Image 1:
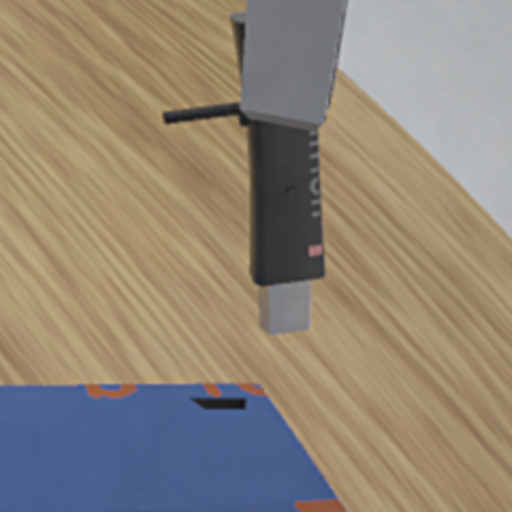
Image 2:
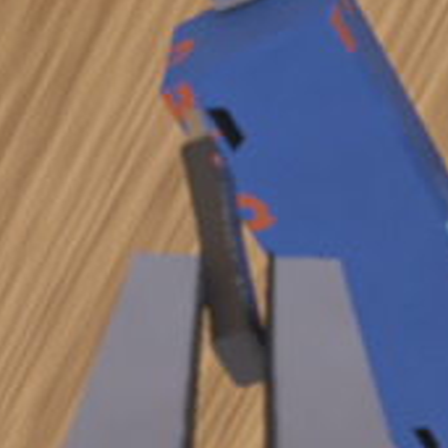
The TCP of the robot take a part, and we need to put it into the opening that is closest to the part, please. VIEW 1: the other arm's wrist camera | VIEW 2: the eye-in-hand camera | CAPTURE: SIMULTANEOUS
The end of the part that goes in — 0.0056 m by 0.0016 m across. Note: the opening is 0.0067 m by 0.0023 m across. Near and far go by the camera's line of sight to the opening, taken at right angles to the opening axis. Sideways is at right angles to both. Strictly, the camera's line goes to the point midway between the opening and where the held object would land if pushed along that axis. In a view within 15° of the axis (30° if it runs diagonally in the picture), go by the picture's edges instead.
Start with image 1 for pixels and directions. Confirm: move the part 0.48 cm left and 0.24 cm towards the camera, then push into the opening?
Not yet. Tilt the part's tail end 12° right and 10° away from the camera, pivoting on its tip. Roll it 8° counterclockwise, as seen from its tail end. Then make that move, and slide it straight in.
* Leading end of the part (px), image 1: [287, 328]
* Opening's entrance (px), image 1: [221, 403]
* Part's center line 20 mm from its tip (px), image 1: [282, 141]
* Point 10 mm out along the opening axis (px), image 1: [241, 317]
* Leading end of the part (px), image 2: [200, 125]
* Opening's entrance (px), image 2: [227, 127]
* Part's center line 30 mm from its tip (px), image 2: [241, 344]
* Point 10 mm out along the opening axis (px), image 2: [223, 170]
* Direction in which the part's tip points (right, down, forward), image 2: [-0.12, -0.62, 0.77]
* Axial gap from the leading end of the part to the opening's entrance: 0.89 cm
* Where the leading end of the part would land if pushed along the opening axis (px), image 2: [205, 88]
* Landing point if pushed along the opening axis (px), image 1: [268, 404]
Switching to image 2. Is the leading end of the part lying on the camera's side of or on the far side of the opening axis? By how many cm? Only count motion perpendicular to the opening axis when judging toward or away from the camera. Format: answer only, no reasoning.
Camera's side, 0.45 cm
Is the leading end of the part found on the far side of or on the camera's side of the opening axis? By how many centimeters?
Camera's side, 0.45 cm
